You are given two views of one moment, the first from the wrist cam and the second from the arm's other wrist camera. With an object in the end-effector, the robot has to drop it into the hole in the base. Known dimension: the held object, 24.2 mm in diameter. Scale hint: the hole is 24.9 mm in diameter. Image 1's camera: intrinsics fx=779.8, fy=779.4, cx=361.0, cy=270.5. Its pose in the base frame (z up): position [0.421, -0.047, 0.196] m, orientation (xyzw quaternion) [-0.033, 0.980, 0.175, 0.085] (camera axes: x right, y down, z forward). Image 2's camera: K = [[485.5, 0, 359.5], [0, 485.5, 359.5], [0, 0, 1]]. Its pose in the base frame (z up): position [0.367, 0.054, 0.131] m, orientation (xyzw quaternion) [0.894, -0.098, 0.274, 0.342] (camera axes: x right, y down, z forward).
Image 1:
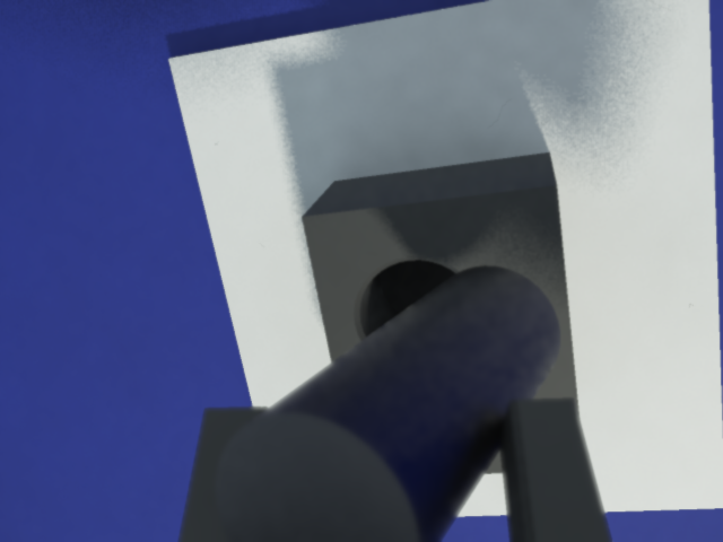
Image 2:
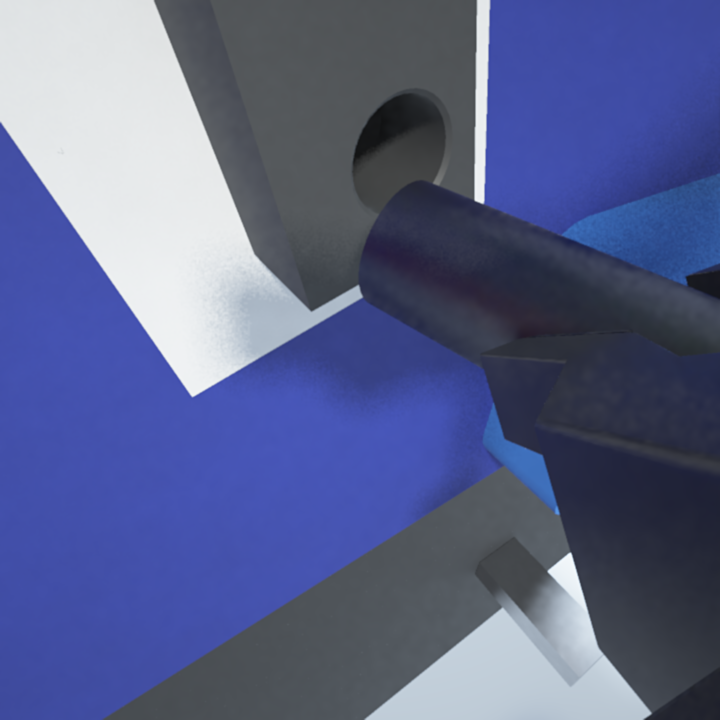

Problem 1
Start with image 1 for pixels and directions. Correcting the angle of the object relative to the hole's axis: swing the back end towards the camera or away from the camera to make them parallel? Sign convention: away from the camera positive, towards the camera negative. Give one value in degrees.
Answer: 3
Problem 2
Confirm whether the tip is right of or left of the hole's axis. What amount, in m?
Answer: right, 0.014 m
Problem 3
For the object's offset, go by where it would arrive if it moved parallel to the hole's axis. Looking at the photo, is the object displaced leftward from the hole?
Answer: No
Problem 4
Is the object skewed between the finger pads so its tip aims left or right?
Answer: right
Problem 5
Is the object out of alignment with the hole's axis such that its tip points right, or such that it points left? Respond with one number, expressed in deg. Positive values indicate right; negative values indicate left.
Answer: 16
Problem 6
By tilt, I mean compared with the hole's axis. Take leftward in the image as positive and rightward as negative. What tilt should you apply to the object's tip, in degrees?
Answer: 16°
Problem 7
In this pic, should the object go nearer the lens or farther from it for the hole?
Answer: Farther
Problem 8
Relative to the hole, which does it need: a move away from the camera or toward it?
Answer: away
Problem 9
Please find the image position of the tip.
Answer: (491, 332)
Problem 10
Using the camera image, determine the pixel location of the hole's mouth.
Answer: (418, 318)
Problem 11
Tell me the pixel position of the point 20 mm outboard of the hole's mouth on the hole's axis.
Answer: (405, 362)
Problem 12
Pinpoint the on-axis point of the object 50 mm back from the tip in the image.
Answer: (372, 457)
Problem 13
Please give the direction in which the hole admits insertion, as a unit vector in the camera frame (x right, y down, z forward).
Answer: [0.18, -0.34, 0.92]
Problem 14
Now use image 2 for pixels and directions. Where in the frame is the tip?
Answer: (401, 246)
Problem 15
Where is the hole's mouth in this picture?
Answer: (404, 159)
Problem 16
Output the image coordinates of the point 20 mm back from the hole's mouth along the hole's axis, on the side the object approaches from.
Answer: (469, 192)
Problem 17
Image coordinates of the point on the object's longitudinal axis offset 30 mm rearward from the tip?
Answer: (551, 319)
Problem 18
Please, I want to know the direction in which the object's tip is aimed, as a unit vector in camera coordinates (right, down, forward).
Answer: [-0.76, -0.49, 0.43]
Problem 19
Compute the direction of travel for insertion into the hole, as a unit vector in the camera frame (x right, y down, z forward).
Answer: [-0.56, -0.56, 0.62]
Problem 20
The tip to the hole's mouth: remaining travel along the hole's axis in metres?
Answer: 0.019 m
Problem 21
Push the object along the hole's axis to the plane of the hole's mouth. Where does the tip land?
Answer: (345, 208)
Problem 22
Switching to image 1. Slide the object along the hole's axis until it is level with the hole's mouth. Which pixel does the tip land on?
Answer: (493, 292)
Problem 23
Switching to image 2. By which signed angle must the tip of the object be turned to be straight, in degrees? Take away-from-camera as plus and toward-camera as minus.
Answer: +15°
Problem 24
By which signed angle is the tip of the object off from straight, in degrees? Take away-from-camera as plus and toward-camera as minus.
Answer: -15°
